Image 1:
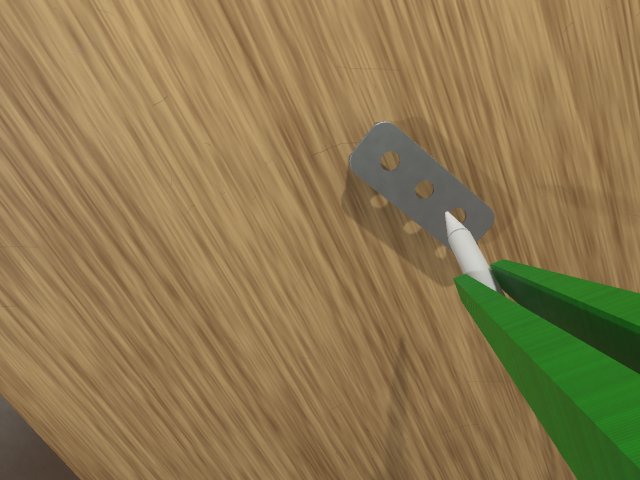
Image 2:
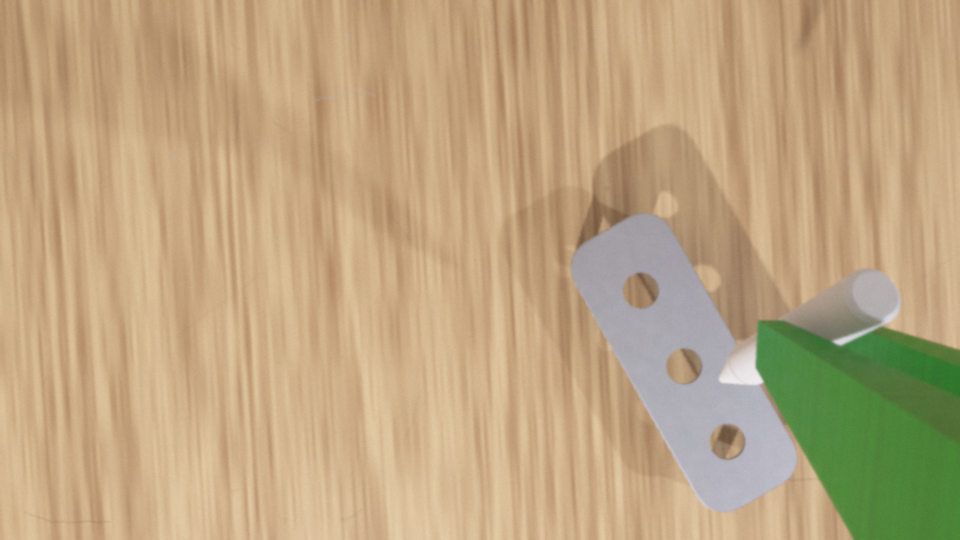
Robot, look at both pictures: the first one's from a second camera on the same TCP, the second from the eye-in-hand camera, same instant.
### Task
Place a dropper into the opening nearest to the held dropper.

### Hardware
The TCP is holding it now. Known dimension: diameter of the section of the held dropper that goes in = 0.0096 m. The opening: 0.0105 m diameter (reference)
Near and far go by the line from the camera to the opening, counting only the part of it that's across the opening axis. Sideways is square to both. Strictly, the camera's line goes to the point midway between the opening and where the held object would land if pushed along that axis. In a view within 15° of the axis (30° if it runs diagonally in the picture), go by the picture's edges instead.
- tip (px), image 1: [446, 213]
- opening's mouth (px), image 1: [424, 190]
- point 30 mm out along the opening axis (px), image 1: [443, 205]
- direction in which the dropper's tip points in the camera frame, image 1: [-0.09, -0.66, 0.75]
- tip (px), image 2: [722, 378]
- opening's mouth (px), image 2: [684, 366]
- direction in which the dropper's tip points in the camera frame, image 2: [-0.10, 0.33, 0.94]
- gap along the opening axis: 36 mm
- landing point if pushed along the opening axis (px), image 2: [687, 359]
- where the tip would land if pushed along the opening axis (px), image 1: [423, 193]
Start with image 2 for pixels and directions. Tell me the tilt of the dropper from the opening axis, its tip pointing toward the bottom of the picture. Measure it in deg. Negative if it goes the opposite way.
20
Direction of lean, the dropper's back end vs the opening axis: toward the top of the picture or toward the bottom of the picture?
up
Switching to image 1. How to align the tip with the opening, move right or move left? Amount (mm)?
0 mm
